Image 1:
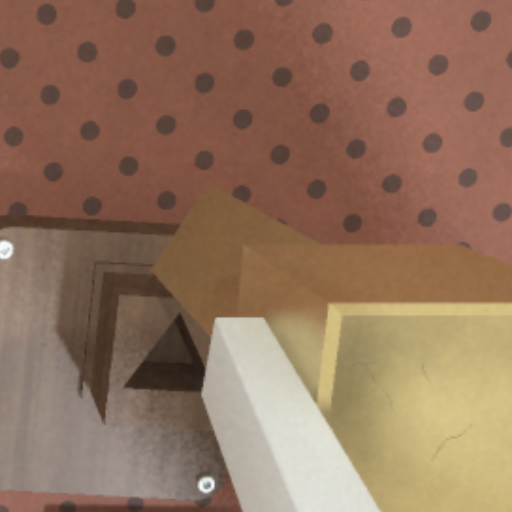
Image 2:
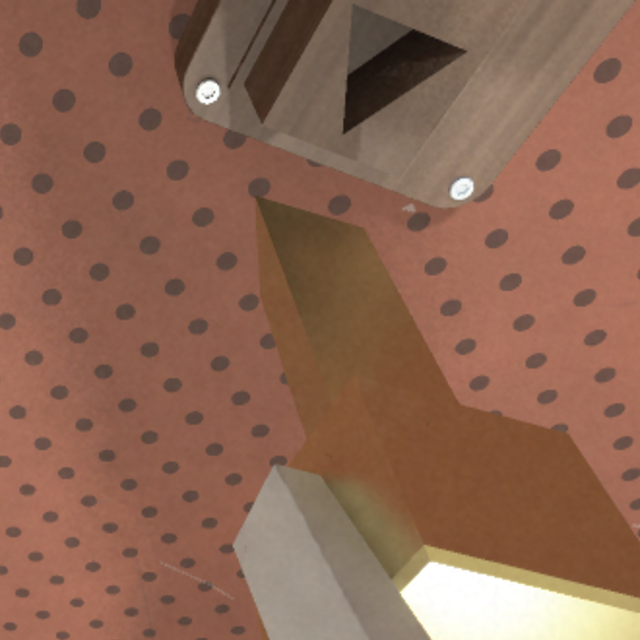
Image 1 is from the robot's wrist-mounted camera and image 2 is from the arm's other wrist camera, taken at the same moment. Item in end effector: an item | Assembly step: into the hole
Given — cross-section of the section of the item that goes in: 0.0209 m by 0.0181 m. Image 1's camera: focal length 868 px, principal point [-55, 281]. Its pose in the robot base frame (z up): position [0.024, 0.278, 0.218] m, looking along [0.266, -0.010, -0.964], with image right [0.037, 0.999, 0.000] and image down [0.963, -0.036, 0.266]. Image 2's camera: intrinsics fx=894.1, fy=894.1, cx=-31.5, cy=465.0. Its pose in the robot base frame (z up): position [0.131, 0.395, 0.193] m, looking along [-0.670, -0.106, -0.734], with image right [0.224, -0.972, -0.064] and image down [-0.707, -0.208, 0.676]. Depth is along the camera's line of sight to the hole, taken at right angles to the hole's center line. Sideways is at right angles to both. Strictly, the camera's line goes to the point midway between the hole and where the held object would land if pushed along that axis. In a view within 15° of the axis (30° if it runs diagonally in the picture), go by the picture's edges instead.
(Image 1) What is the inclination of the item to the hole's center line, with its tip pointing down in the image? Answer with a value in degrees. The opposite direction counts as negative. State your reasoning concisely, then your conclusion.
Tip at [201, 240]
50 mm back along its center line: [296, 314]
If it were straight, that would be at [296, 314]
The difference has a component of 0.0 px down in the image
At about 6.41 px/mm, that's 0.0 / 6.41 = 0.0 mm
Its back end leans asin(0.0 / 50) = 0° that way
=> 0
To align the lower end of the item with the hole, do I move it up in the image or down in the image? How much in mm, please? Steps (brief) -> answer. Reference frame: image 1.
Tip at [201, 240], hole at [173, 364]
Gap along the axis ≈ 6.4 mm
Pushed straight in, it lands at [193, 233]
Its miss has a component of 131.3 px up in the image
Scale that way ≈ 4.43 px/mm
Offset = 131.3 / 4.43 = 29.6 mm
=> Down, 29.6 mm
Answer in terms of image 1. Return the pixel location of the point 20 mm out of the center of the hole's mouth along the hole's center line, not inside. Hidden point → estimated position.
[198, 400]
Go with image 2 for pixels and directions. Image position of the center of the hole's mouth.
[386, 65]
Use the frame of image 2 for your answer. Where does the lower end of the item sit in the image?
[291, 238]
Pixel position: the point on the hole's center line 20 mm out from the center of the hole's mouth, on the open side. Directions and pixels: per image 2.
[424, 113]
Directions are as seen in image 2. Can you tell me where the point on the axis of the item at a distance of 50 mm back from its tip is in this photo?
[363, 415]
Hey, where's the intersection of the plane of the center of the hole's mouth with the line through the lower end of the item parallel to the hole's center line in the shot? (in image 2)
[284, 221]
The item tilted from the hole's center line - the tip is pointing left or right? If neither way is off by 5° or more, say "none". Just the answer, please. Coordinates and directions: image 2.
none
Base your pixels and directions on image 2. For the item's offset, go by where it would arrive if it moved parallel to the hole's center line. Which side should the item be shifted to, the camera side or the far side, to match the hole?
The camera side, 15.3 mm.
